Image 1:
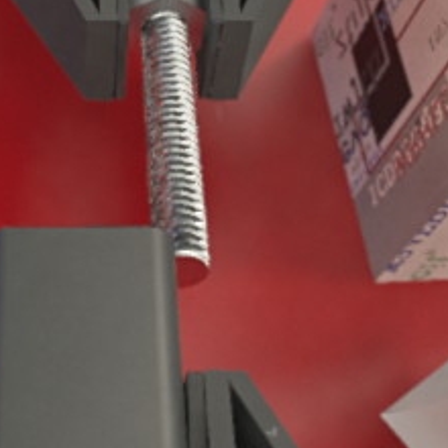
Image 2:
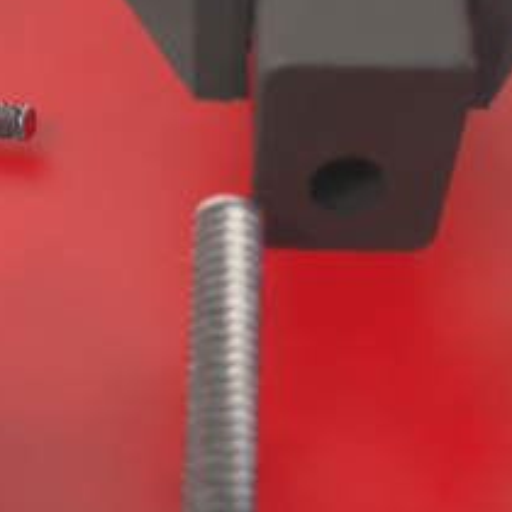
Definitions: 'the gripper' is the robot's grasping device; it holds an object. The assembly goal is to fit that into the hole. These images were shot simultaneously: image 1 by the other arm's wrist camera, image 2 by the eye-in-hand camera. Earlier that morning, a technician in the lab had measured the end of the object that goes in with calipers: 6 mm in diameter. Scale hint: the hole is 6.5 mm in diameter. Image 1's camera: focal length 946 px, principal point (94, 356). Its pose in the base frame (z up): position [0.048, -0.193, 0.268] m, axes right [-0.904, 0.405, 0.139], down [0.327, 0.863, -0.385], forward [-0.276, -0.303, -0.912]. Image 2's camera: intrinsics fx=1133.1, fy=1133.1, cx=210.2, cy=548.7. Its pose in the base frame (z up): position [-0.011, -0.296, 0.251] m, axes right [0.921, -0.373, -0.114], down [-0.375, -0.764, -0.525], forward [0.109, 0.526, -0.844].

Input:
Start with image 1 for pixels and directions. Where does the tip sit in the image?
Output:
(181, 272)
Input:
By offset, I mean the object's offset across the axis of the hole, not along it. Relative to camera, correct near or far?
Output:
Near
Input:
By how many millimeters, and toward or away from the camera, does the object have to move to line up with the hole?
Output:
1.1 mm toward the camera.
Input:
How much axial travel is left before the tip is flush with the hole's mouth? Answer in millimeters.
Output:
3.3 mm
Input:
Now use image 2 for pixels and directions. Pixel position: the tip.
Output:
(228, 216)
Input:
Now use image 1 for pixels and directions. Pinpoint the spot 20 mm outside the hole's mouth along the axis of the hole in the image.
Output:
(81, 139)
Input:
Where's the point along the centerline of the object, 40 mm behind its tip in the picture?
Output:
(163, 15)
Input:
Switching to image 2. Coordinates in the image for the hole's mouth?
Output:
(347, 186)
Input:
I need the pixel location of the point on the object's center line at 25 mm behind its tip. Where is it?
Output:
(219, 488)
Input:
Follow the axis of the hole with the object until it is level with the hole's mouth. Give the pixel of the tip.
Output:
(229, 187)
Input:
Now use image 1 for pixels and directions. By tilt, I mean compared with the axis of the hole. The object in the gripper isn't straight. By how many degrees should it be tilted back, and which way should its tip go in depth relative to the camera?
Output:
5.4°, tip away from the camera
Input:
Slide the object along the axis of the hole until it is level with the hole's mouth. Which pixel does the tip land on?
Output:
(183, 300)
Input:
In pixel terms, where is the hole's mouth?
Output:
(82, 298)
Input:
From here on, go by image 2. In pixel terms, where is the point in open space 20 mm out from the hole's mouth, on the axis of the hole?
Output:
(355, 380)
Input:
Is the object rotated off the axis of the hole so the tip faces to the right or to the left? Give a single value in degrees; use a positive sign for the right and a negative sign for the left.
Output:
1.0
